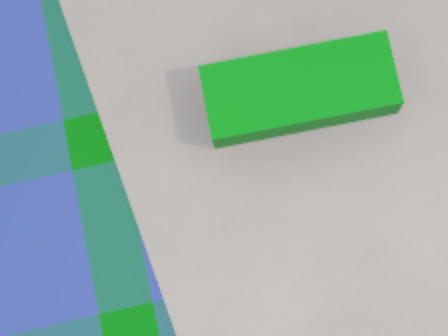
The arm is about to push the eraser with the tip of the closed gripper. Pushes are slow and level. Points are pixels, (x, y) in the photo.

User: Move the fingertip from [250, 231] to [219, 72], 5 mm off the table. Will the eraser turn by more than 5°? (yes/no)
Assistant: yes

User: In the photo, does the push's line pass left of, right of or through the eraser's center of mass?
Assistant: Left of it

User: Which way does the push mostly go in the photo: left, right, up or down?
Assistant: up
